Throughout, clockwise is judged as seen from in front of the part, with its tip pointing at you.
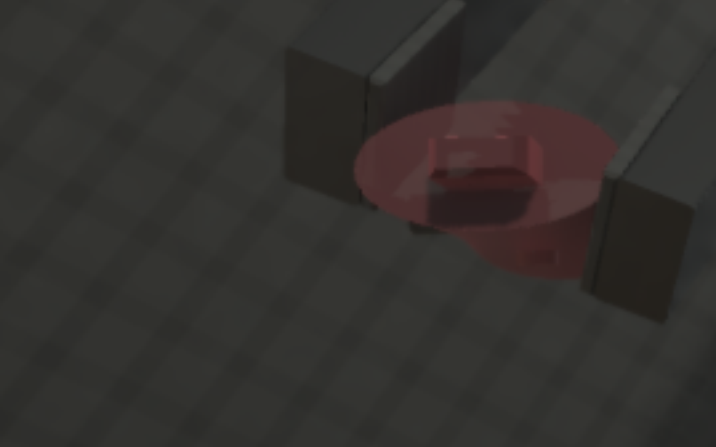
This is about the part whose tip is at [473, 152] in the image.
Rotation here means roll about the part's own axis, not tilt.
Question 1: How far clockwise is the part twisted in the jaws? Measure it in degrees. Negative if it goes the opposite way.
-25
